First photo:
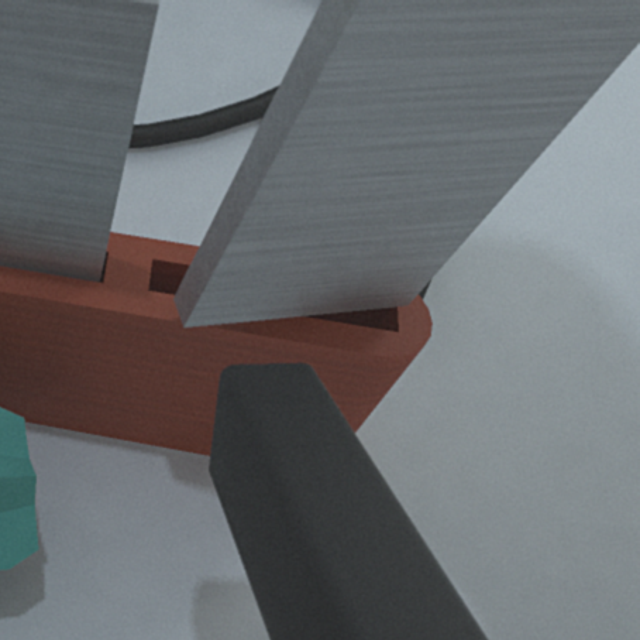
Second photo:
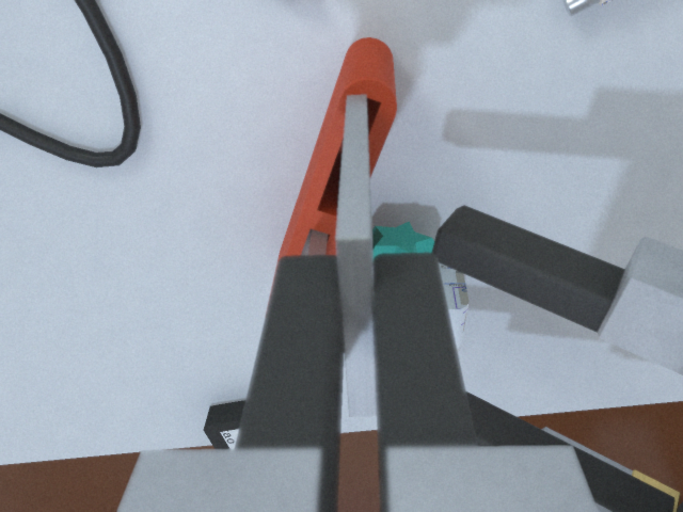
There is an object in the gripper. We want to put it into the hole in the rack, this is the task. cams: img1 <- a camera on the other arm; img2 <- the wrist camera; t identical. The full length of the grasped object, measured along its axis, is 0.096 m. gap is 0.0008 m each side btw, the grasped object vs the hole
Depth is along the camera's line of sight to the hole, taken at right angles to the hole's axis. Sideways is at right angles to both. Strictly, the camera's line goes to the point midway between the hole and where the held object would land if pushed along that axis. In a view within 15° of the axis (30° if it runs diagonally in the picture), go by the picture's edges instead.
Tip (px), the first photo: [291, 303]
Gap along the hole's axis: 3 mm
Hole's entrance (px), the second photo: [347, 159]
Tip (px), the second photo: [359, 160]
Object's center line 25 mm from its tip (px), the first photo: [358, 206]
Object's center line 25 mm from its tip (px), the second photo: [359, 190]
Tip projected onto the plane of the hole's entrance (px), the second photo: [360, 156]
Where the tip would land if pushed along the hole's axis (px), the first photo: [286, 312]
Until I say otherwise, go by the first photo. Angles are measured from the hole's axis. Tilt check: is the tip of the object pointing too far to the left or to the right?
left
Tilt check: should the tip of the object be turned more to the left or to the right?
right
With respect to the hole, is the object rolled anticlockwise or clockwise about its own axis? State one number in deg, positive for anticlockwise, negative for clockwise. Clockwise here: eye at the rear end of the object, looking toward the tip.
22.2
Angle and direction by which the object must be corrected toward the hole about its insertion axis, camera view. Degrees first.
22.2° clockwise
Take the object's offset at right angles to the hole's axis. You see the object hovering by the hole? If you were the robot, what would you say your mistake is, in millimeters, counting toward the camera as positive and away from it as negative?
+3 mm
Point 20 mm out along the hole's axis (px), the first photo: [308, 220]
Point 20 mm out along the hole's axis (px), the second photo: [345, 188]
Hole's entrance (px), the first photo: [272, 294]
